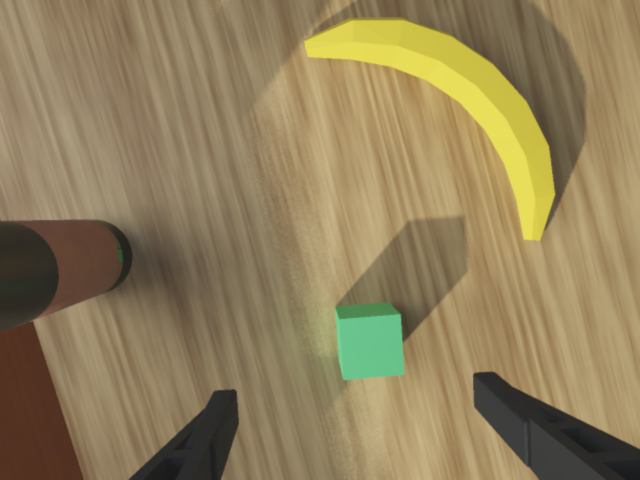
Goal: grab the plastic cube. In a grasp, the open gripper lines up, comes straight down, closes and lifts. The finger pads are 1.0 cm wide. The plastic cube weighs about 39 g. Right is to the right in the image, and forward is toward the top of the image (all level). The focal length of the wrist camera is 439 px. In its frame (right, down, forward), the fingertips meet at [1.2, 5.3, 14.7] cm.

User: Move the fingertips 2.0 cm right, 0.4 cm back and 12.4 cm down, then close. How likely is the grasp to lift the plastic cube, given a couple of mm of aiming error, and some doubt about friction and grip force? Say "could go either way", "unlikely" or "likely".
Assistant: likely

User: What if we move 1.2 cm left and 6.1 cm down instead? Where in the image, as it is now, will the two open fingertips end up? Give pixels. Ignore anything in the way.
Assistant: [232, 351] and [399, 340]

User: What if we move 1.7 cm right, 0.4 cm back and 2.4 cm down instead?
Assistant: [290, 389] and [490, 375]

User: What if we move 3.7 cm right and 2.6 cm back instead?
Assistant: [348, 479] and [577, 462]

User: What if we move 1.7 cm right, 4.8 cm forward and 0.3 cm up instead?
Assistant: [289, 265] and [531, 250]
